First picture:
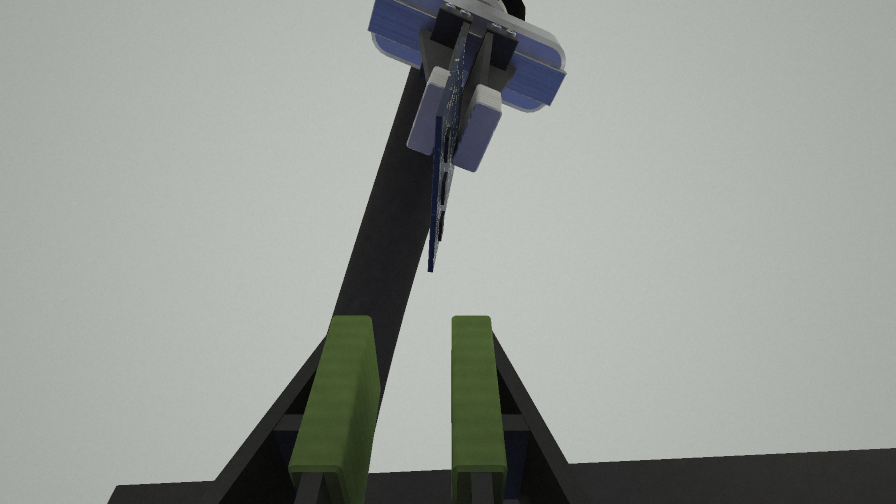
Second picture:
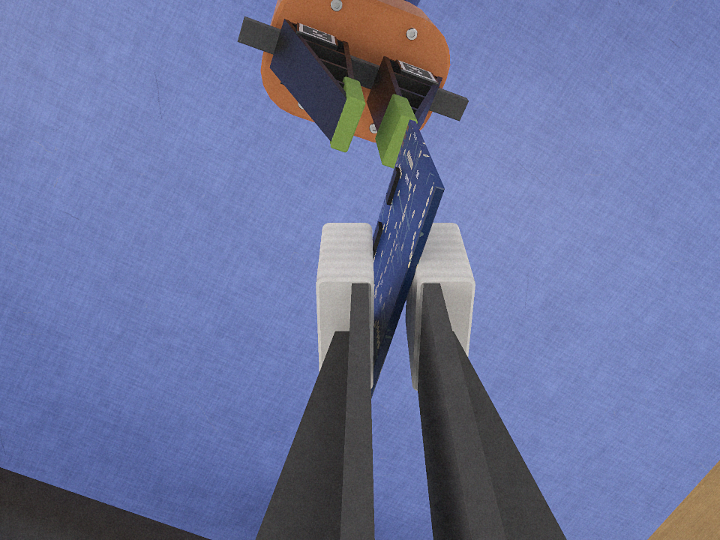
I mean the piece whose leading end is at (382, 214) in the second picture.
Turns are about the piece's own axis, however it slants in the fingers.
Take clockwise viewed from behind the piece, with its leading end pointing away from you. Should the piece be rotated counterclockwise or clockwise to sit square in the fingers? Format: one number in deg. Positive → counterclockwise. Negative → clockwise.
16
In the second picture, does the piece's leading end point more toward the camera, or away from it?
away
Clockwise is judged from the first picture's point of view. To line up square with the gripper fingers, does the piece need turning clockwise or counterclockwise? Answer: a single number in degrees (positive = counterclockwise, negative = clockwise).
-16
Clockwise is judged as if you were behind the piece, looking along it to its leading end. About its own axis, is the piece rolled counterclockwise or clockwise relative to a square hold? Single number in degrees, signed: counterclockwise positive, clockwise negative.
-16
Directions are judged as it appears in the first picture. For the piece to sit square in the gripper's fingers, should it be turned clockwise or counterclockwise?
clockwise
